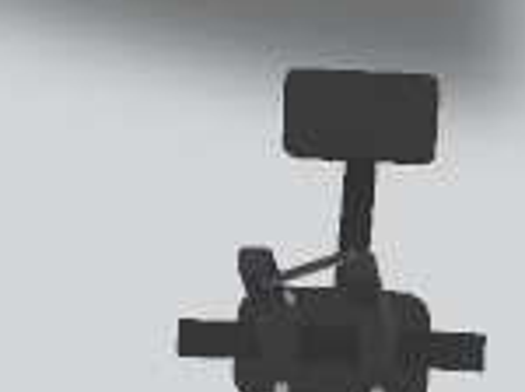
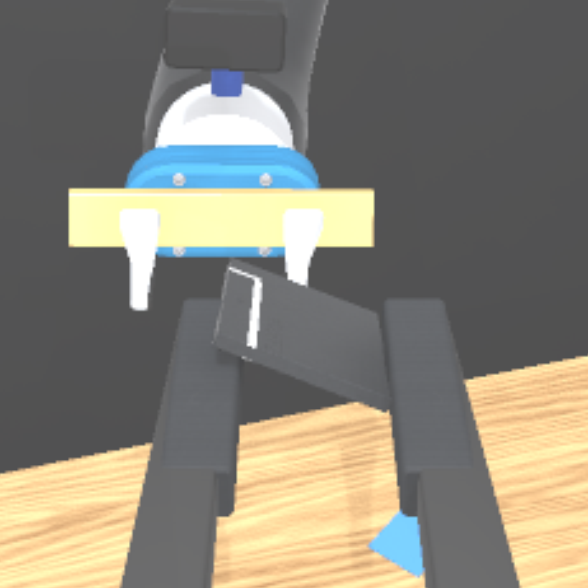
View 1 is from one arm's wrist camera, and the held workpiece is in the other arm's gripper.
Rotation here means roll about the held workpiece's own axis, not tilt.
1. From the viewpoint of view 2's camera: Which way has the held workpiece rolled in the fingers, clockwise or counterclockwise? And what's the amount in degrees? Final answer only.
21° clockwise
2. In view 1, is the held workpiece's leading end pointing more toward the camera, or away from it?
toward
